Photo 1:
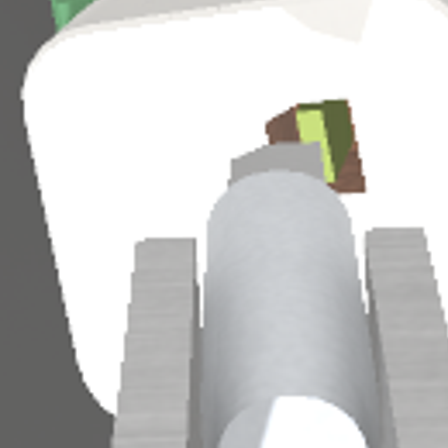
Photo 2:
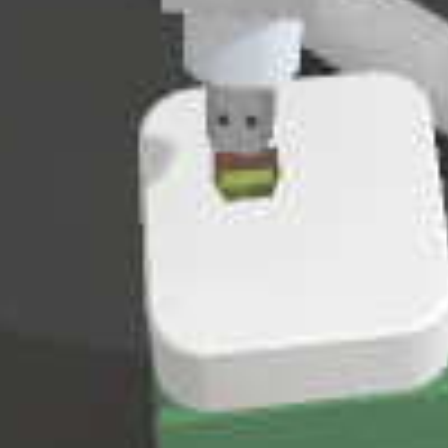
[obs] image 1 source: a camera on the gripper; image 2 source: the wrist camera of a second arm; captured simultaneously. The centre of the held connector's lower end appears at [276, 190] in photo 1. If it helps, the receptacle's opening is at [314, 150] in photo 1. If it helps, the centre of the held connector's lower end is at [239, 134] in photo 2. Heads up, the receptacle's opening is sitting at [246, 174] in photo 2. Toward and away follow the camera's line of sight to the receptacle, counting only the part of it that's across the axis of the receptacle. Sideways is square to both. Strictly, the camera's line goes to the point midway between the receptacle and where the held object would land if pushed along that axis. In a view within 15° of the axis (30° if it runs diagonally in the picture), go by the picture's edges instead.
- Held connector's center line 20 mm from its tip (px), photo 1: [283, 307]
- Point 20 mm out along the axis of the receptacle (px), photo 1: [270, 237]
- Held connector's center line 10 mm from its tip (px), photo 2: [241, 73]
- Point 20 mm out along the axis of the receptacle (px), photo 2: [236, 78]
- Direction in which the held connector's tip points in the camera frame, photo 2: [-0.10, 0.80, 0.60]
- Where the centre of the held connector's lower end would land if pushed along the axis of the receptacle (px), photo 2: [244, 182]
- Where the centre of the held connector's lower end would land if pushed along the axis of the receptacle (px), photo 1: [298, 148]
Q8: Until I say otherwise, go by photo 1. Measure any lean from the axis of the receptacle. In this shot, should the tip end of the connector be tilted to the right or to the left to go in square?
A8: It should be tilted to the right.
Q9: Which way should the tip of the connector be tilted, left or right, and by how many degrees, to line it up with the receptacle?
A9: Right, 11.9 degrees
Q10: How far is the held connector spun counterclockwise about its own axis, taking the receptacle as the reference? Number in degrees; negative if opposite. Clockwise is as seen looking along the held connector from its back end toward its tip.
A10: -8.4
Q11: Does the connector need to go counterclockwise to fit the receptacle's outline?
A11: Yes
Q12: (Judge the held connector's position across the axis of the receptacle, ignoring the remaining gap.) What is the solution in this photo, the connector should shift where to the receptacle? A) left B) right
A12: B
